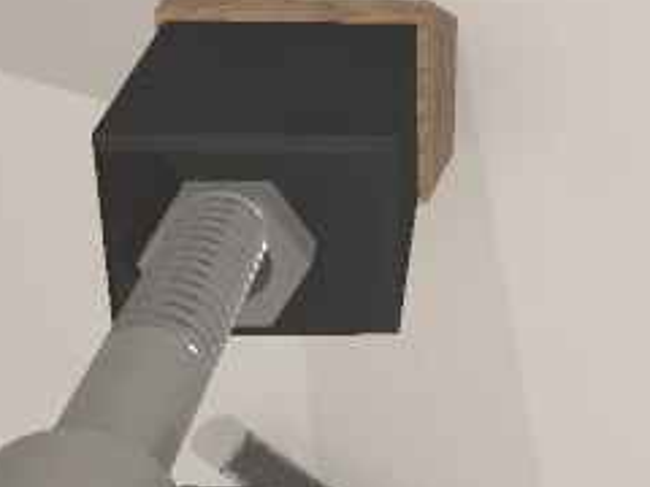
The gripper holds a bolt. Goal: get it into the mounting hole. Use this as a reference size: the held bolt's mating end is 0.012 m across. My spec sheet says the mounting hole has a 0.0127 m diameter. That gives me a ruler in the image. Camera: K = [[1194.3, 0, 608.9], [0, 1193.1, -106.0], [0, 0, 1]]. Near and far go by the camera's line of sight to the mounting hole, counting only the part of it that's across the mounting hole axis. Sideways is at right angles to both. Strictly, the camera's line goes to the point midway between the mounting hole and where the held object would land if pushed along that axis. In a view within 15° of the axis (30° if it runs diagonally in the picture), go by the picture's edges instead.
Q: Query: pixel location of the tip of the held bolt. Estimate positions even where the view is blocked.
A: [223, 229]
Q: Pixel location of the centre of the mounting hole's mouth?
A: [224, 265]
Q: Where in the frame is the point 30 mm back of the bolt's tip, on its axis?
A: [134, 407]
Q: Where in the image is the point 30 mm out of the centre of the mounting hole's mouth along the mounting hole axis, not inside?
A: [162, 433]
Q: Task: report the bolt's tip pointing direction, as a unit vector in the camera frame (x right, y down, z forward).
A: [-0.01, -0.32, 0.95]
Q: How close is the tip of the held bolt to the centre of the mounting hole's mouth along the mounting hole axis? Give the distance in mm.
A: 10.9 mm
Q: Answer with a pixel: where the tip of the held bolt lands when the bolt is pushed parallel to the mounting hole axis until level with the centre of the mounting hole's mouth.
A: [243, 179]
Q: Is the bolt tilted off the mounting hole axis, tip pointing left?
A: no
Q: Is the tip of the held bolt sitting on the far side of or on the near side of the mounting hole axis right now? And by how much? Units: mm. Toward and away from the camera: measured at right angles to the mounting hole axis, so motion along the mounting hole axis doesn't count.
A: near side, 13.7 mm
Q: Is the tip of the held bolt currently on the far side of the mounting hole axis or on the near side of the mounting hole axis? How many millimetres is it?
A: near side, 13.7 mm
